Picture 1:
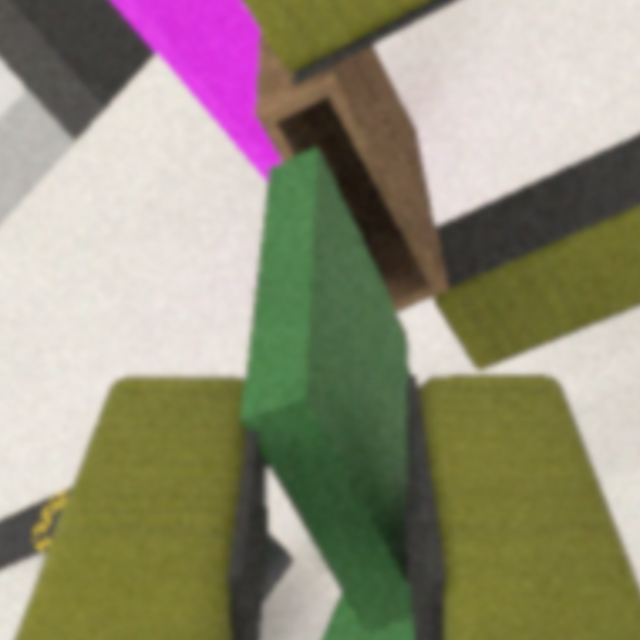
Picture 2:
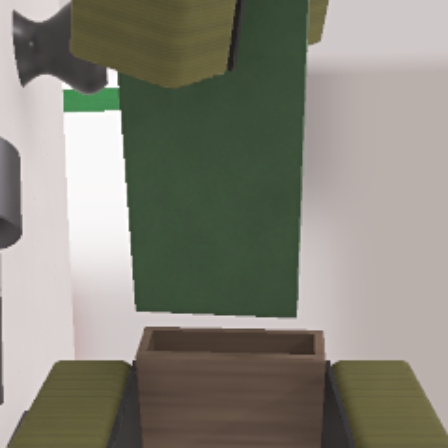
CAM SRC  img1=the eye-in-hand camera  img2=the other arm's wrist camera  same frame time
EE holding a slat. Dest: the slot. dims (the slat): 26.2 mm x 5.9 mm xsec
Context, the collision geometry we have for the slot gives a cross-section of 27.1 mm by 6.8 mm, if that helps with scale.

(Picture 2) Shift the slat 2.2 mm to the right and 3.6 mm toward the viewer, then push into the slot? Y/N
No. Tilt the slat's tail end 2 degrees toward the viewer, pivoting on its tip. Twist it 3 degrees anticlockwise, as seen from its tail end. Then make that move, and guide it straight in.

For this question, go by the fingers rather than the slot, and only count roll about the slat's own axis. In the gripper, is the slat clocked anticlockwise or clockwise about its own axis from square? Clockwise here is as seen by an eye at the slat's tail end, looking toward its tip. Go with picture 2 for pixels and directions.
anticlockwise
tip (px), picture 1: (341,253)
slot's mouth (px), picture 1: (355,207)
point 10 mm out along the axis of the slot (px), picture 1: (359,244)
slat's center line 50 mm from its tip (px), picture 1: (337,517)
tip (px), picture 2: (217,307)
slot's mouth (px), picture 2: (231,342)
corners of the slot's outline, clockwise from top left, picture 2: (152,330), (314,333), (315,354), (146,350)
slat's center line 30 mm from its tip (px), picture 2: (213,119)
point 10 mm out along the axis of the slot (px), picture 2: (230,286)
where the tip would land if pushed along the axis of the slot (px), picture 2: (218,331)
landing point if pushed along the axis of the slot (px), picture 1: (339,236)

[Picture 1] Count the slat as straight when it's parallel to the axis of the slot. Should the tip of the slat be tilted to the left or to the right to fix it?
The tip should be tilted to the left.
